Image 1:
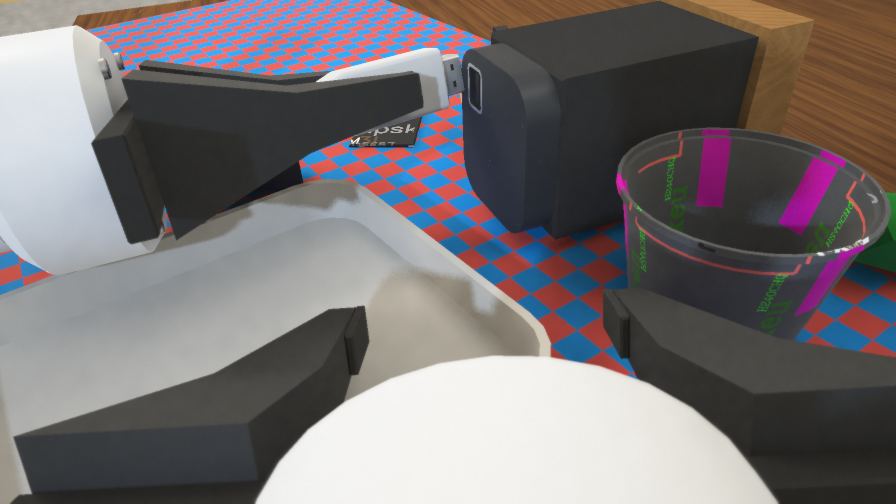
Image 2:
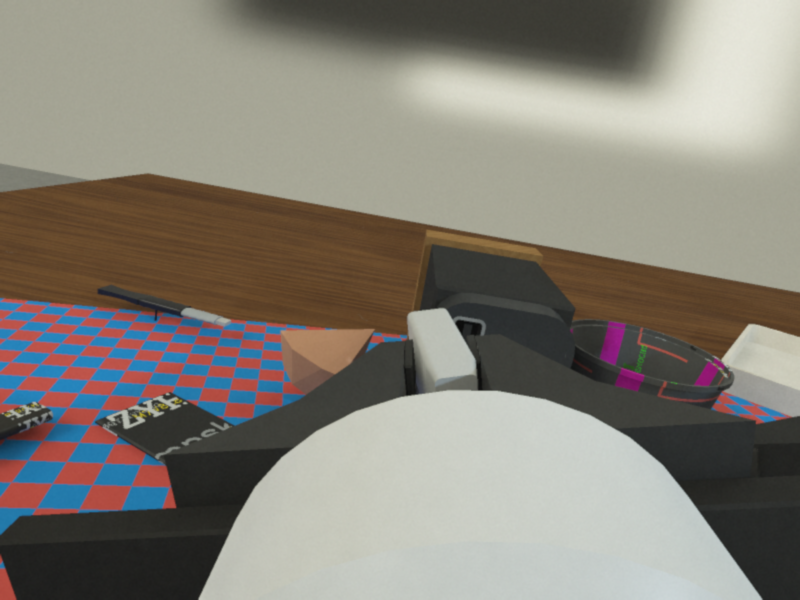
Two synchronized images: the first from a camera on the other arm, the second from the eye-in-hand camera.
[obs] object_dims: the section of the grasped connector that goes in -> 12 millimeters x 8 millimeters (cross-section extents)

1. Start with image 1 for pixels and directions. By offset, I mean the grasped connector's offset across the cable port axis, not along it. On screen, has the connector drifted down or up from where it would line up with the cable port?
Up
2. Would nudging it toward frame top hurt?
Yes
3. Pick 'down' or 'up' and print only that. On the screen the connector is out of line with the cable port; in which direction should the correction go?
down
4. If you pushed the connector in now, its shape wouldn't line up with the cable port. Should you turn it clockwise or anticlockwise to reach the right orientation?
Turn it clockwise.
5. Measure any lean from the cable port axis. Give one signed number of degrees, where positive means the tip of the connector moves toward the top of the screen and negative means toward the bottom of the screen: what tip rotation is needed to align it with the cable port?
-4
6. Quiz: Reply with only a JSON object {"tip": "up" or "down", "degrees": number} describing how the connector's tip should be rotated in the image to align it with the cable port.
{"tip": "down", "degrees": 4}
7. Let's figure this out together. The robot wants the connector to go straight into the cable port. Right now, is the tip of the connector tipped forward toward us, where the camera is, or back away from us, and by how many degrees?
Back away from us, 8 degrees.
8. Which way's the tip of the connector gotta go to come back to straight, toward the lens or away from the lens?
Toward
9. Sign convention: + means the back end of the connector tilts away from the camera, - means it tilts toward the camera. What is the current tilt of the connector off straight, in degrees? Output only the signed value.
-8
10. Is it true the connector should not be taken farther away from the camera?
Yes
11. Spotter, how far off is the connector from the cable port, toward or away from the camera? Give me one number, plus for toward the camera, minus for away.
-11.2 mm
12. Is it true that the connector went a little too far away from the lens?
Yes
